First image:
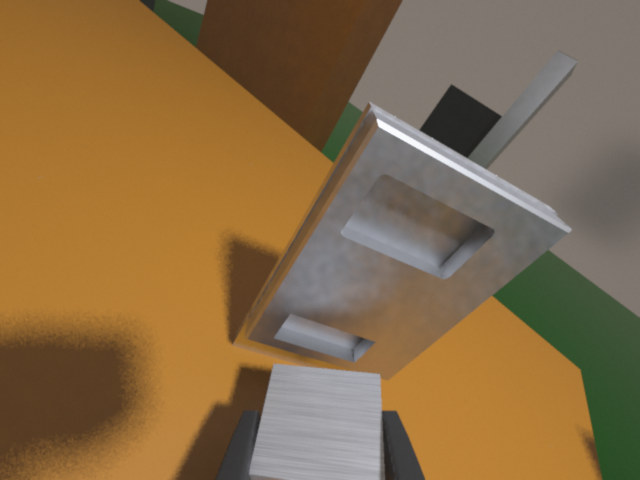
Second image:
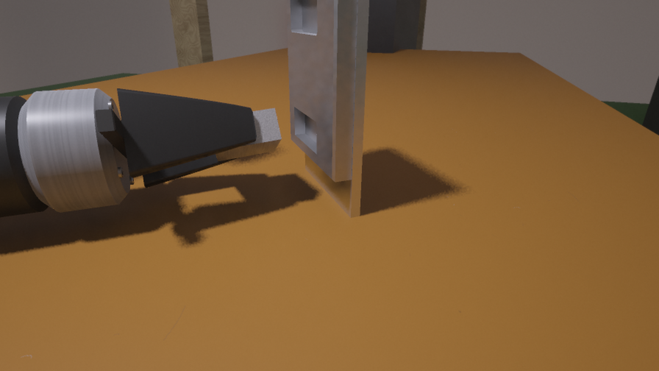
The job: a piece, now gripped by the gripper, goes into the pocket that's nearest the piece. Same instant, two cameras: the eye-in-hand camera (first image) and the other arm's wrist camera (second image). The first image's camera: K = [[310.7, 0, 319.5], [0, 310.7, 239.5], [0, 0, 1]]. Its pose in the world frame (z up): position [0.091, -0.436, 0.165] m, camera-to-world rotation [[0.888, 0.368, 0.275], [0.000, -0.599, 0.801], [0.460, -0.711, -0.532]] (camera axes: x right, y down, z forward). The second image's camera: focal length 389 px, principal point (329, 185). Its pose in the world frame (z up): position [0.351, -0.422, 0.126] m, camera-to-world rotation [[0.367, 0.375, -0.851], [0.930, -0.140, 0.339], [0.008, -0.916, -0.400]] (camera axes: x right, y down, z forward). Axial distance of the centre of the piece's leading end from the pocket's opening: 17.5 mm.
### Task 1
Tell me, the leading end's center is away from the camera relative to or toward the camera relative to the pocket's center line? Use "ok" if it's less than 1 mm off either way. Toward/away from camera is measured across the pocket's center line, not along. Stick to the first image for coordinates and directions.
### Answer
ok
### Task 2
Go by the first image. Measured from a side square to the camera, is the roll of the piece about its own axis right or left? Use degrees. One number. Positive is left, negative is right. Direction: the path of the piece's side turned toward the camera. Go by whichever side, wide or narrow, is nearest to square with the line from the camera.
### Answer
+1.9
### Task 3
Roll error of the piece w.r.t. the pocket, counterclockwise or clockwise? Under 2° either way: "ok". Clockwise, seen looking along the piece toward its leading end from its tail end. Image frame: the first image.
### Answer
Counterclockwise
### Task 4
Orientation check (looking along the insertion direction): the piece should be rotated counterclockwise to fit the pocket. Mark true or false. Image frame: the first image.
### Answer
False
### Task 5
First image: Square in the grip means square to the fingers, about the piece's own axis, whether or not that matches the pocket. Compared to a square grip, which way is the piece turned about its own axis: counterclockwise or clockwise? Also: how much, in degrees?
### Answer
0.2° counterclockwise
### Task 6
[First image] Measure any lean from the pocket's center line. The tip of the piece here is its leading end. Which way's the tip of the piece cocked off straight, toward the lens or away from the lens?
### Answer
Toward
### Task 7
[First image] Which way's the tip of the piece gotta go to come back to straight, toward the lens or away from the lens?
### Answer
Away
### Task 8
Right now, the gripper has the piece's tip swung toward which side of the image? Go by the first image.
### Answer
Right
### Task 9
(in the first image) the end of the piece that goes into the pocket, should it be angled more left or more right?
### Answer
left
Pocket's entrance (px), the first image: (325, 340)
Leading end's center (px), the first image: (325, 379)
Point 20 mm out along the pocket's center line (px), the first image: (325, 386)
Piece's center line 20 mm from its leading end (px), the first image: (320, 439)
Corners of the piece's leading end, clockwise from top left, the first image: (273, 363), (380, 373), (375, 394), (277, 384)
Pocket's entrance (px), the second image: (304, 128)
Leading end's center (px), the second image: (274, 131)
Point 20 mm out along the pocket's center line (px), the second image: (270, 132)
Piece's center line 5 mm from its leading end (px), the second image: (265, 132)
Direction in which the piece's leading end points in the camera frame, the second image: [0.95, -0.20, 0.24]
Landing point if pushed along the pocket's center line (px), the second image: (304, 128)
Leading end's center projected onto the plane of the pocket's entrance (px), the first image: (325, 339)
